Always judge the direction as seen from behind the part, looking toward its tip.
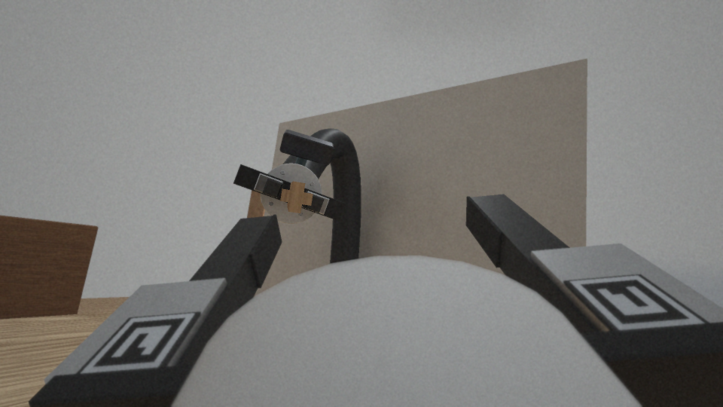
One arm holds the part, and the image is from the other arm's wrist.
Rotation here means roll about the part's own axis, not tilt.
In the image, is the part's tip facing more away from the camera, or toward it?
Toward
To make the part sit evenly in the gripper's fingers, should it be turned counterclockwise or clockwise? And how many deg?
Counterclockwise, 11°
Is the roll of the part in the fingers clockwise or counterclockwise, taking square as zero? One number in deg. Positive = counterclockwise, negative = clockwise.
-11
